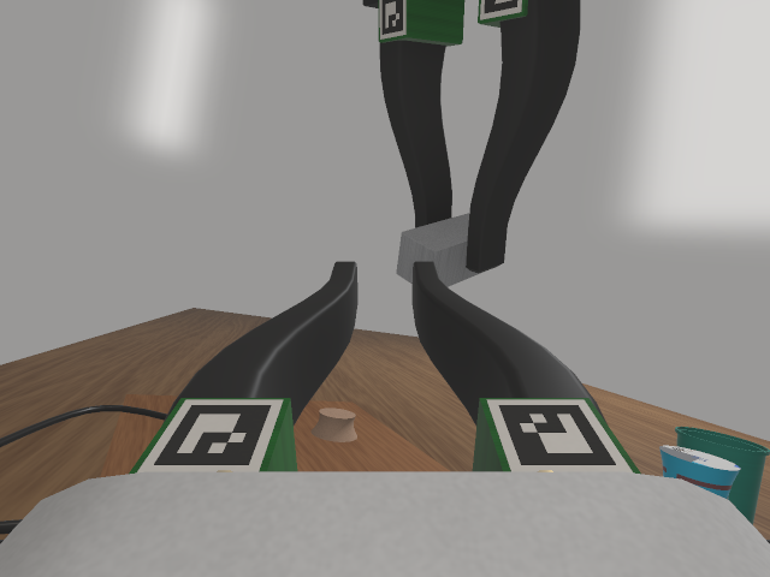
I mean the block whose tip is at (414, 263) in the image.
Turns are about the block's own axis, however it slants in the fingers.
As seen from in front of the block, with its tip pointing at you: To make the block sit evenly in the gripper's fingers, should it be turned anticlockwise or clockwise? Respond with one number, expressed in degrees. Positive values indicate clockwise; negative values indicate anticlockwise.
-12
